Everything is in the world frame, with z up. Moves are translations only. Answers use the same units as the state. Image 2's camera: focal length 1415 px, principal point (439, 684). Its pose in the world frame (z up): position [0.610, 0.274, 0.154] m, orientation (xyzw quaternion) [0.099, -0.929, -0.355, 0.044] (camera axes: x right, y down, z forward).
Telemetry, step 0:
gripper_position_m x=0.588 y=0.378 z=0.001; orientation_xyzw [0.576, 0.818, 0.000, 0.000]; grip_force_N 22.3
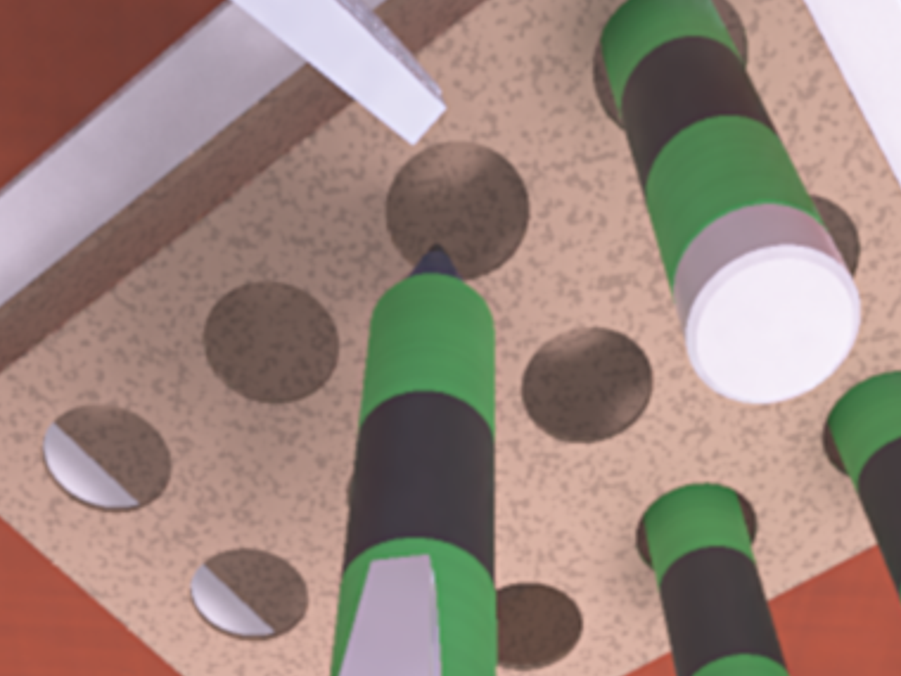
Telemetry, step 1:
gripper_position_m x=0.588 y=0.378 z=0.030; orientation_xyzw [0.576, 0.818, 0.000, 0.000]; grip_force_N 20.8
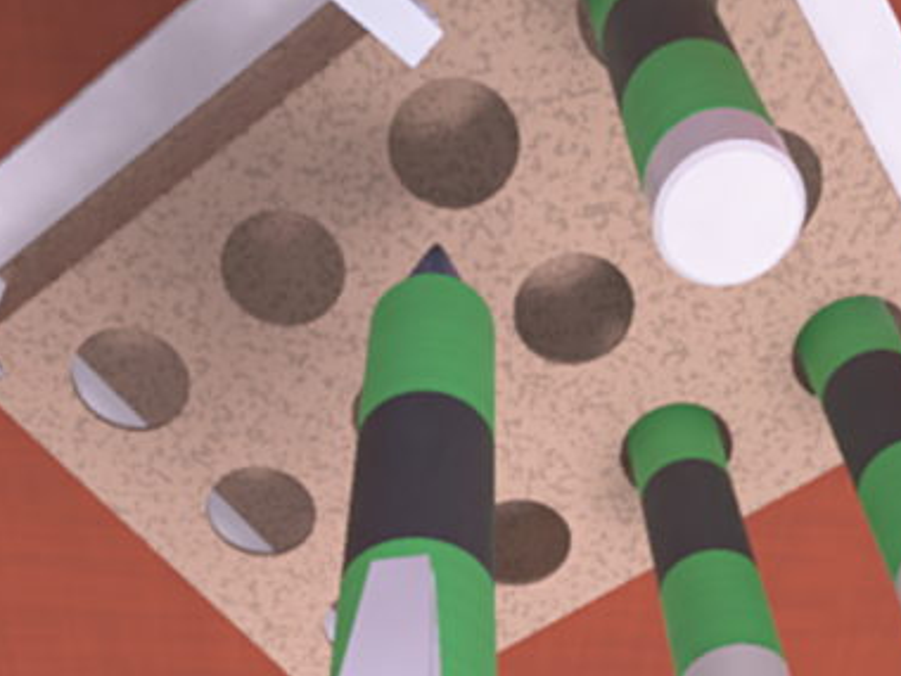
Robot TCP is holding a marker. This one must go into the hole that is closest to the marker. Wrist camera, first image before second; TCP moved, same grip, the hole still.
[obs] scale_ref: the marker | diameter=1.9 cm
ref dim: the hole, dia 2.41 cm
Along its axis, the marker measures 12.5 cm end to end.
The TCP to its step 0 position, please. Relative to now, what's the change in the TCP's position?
x=0.000 y=0.000 z=-0.029
